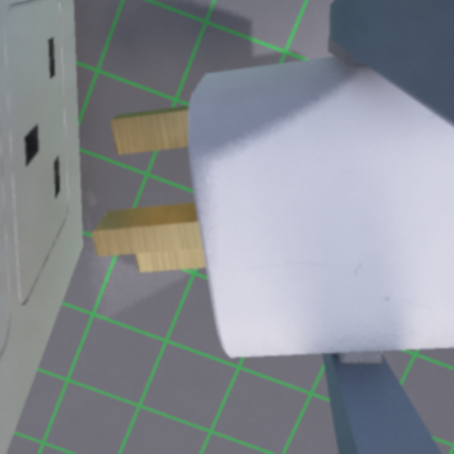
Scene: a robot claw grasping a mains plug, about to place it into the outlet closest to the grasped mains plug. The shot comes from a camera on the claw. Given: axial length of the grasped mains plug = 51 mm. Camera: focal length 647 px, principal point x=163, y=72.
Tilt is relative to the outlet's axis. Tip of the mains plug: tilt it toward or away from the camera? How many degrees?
Toward, 11°
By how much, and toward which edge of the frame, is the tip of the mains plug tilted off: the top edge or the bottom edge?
6° toward the bottom edge
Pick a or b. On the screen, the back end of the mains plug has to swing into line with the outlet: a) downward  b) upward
a
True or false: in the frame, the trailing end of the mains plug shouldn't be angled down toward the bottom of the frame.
False
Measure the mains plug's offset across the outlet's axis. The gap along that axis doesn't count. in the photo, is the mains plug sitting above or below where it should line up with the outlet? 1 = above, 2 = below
2
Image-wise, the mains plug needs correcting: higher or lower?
Higher
